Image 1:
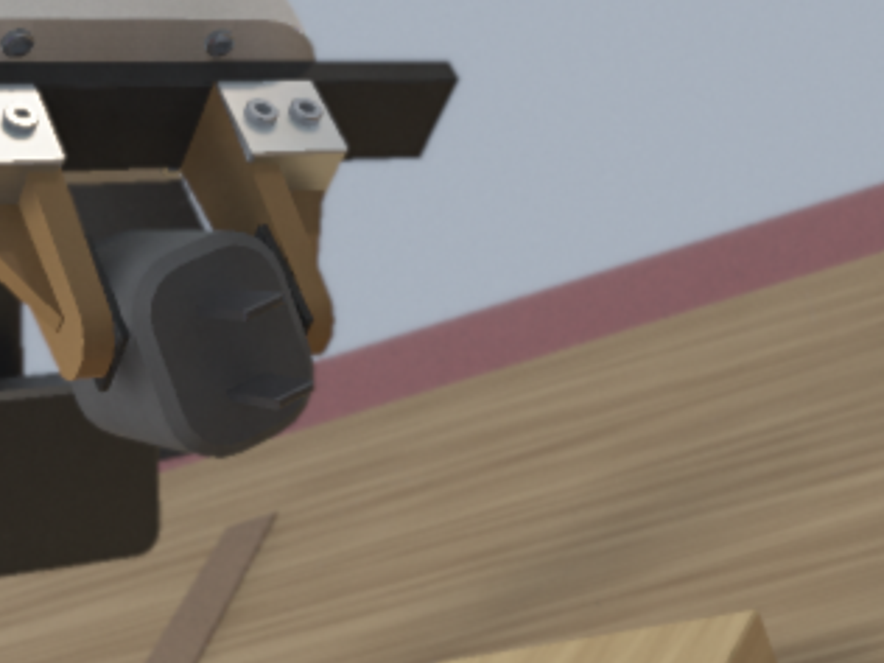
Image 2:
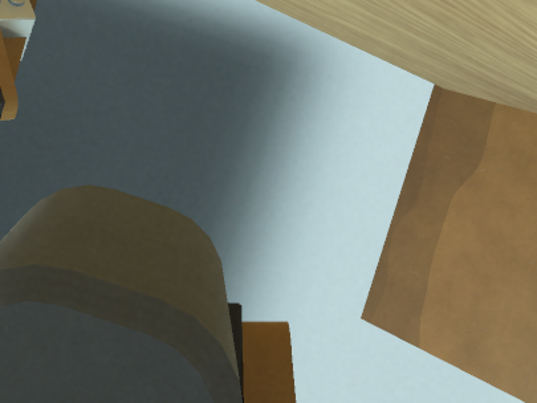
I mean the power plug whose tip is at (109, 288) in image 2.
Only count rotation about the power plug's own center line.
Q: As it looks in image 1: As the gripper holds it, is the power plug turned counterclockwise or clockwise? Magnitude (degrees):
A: Counterclockwise, 19°
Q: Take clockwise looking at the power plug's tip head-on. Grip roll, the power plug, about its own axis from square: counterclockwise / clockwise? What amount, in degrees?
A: Counterclockwise, 19°
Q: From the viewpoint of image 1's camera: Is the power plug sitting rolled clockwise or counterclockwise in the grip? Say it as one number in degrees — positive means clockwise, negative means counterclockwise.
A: -19
